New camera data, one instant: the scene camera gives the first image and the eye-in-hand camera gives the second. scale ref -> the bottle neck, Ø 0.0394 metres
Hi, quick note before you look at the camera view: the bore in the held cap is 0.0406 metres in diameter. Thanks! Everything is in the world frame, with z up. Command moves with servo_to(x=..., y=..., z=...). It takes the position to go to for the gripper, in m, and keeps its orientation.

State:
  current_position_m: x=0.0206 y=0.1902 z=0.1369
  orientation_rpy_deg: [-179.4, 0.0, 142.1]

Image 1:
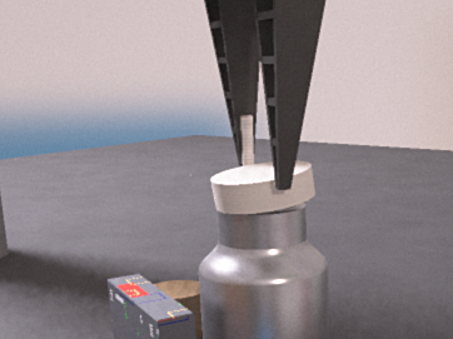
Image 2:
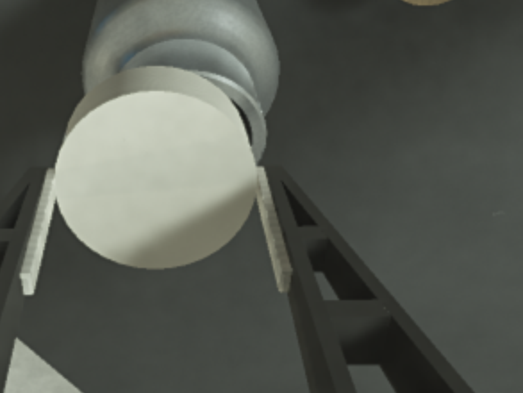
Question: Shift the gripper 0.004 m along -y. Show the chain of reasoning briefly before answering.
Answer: Now at x=0.0206 y=0.1902 z=0.1369
Move by x=0.0000 y=-0.0040 z=0.0000
x: 0.0206 + 0.0000 = 0.0206
y: 0.1902 - 0.0040 = 0.1862
z: 0.1369 + 0.0000 = 0.1369
=> servo_to(x=0.0206, y=0.1862, z=0.1369)
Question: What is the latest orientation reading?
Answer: [-179.4, 0.0, 142.1]
